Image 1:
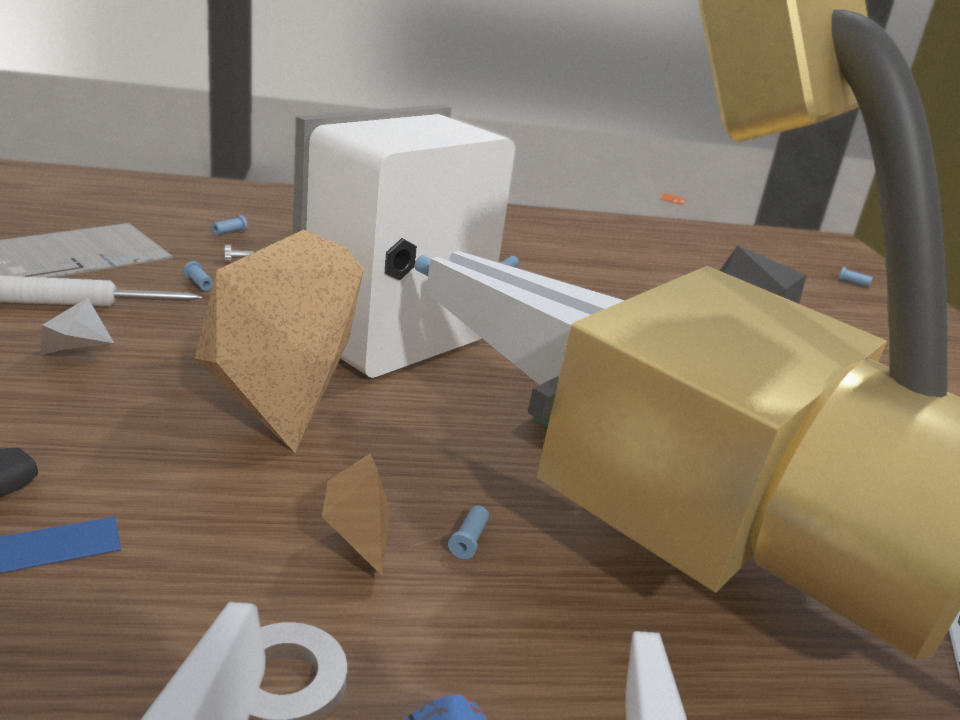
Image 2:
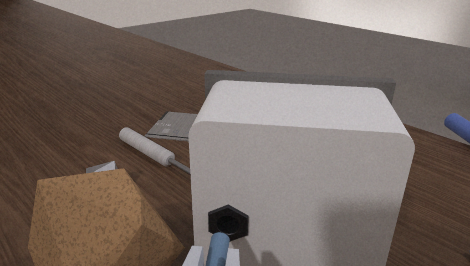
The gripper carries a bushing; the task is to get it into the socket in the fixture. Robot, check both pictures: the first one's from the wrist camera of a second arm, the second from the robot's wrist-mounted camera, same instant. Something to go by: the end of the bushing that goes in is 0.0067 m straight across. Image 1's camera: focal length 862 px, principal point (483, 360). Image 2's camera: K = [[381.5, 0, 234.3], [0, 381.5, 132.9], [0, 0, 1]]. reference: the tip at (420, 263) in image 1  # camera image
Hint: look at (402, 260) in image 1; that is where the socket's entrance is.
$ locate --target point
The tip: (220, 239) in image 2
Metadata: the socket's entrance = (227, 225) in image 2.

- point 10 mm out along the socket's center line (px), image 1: (419, 268)
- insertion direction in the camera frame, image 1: [-0.72, -0.40, 0.56]
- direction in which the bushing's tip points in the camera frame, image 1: [-0.74, -0.42, 0.52]
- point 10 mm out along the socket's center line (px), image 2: (223, 243)
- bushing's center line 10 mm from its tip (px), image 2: (216, 261)
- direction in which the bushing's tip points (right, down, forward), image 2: [0.09, -0.48, 0.87]
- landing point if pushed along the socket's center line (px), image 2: (225, 218)
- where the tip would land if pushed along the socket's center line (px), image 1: (400, 253)
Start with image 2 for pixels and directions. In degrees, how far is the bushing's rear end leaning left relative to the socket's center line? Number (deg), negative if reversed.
-2.3
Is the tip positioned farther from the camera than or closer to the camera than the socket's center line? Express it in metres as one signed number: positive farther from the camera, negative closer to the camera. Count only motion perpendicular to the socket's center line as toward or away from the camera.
-0.0029
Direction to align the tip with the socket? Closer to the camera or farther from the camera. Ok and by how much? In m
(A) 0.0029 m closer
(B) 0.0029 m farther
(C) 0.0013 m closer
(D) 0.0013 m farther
B
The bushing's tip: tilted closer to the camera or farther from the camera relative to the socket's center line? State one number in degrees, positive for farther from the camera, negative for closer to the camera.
-1.6
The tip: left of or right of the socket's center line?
left
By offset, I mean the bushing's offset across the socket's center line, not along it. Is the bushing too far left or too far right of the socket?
left
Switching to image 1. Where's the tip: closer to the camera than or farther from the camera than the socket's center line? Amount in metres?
0.0025 m closer
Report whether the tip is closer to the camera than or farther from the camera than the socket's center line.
closer
